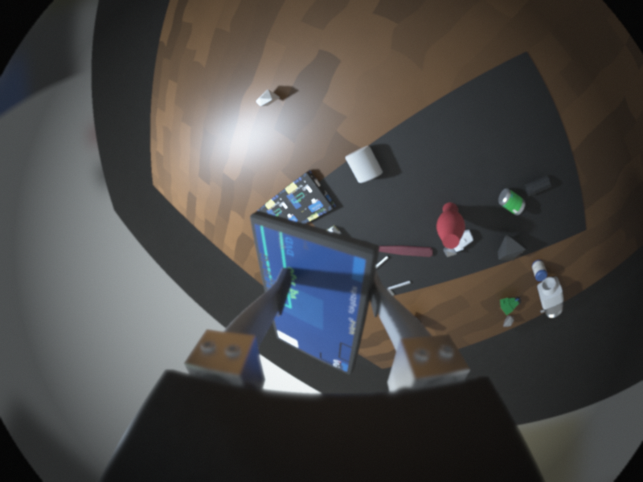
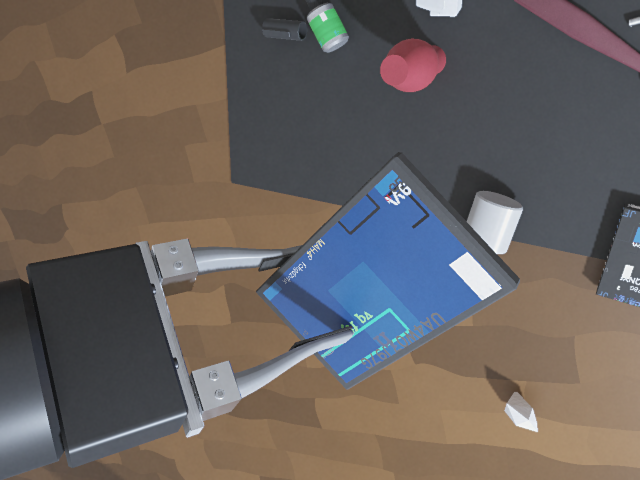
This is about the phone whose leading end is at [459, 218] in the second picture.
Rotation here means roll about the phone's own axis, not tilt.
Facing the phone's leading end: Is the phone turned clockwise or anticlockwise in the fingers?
anticlockwise
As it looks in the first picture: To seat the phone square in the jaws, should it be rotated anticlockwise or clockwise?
anticlockwise
